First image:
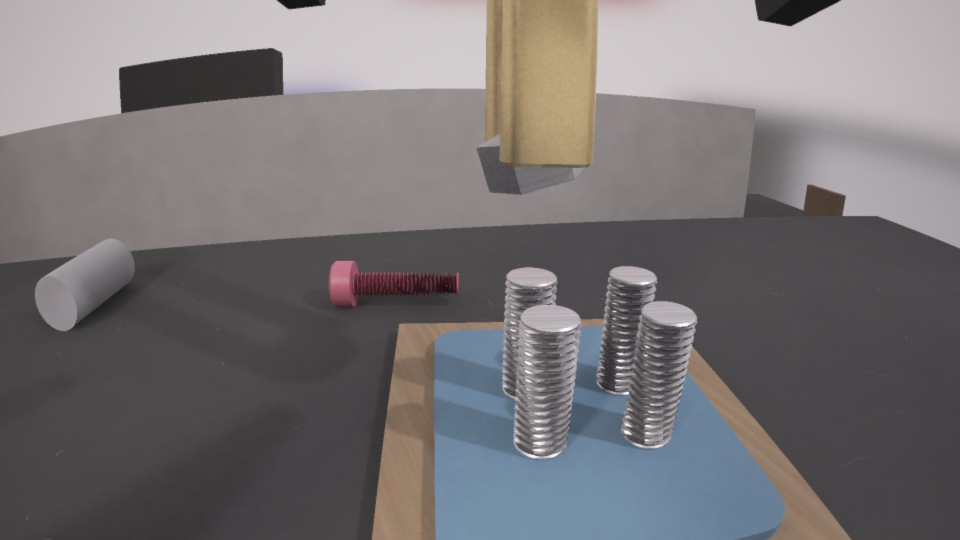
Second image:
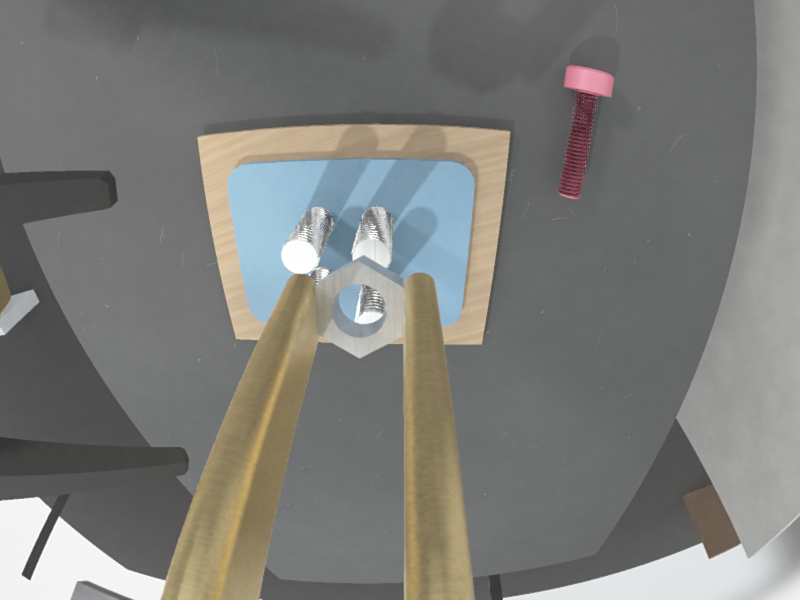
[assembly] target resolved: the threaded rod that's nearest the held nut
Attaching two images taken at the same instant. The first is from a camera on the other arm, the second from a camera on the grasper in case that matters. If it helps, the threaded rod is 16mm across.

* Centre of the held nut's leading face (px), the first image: (539, 178)
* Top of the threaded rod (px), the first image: (531, 275)
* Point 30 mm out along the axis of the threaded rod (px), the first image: (536, 177)
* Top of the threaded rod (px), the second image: (371, 257)
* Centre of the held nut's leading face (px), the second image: (363, 299)
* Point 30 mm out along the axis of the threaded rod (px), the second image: (365, 297)
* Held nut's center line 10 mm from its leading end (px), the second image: (360, 308)
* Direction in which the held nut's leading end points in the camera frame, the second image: [0.00, -0.26, 0.97]
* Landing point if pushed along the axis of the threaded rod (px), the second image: (369, 259)
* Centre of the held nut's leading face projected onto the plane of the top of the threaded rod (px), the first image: (534, 276)
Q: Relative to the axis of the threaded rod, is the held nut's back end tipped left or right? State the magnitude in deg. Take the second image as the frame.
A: 3° left
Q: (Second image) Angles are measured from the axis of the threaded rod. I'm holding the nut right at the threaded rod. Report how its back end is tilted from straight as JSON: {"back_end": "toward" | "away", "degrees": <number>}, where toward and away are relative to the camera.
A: {"back_end": "toward", "degrees": 17}
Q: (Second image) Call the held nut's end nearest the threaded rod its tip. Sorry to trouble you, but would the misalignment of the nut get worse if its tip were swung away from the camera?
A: Yes
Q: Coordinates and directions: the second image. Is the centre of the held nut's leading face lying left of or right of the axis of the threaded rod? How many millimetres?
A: 0.4 mm left
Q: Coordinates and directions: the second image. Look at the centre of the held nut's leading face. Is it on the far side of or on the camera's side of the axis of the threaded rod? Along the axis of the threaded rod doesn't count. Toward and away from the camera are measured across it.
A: Far side
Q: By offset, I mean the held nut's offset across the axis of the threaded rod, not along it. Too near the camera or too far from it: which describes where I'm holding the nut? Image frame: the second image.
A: Too far from it.
